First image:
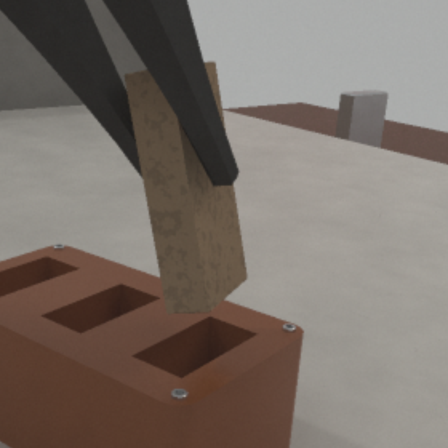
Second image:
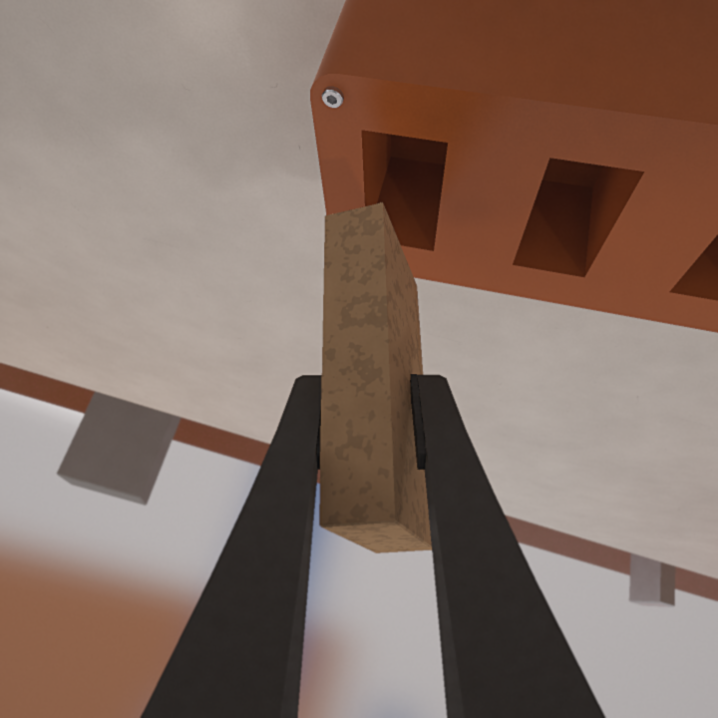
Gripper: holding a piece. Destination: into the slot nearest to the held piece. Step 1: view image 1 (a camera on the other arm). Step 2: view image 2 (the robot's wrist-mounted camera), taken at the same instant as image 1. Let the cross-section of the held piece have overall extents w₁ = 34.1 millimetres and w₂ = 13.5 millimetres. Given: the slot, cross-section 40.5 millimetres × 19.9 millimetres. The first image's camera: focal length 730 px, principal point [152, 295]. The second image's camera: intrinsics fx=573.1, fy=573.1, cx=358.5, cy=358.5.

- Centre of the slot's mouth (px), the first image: [196, 344]
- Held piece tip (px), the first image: [209, 295]
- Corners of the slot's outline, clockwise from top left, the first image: [131, 356], [209, 316], [258, 334], [181, 378]
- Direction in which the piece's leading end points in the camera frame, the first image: [0.17, 0.95, 0.25]
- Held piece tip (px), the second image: [375, 252]
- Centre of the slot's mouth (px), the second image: [401, 197]
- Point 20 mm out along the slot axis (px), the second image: [384, 260]
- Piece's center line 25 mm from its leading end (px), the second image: [377, 342]
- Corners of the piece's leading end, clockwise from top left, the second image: [324, 214], [382, 201], [417, 284], [369, 293]
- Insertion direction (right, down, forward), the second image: [0.24, -0.88, 0.41]
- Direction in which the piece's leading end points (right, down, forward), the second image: [-0.01, -0.89, 0.45]
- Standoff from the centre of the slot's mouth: 17.6 mm
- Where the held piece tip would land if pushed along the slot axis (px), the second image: [390, 198]
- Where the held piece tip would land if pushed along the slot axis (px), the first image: [206, 346]
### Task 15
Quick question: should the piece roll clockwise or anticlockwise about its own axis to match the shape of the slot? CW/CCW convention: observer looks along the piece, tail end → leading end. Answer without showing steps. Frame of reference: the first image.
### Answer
Clockwise
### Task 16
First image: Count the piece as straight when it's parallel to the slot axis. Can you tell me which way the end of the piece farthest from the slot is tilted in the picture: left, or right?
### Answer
Left
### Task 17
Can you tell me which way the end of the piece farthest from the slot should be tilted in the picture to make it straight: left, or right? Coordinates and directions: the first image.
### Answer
Right
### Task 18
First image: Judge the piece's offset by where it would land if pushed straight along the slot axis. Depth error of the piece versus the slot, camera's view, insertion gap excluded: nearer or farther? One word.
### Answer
nearer
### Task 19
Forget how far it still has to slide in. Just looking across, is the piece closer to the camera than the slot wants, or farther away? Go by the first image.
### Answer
closer
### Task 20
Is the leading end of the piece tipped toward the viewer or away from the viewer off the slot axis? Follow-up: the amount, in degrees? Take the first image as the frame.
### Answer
8° toward
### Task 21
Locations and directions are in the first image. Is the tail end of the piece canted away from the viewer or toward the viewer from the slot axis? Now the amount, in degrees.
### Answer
8° away
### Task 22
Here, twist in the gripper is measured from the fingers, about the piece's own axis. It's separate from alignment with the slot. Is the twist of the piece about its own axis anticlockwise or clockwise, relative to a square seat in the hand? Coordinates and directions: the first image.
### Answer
Anticlockwise
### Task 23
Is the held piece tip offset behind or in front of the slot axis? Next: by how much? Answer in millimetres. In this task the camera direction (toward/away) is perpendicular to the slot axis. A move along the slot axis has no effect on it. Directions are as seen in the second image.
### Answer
1.4 mm behind
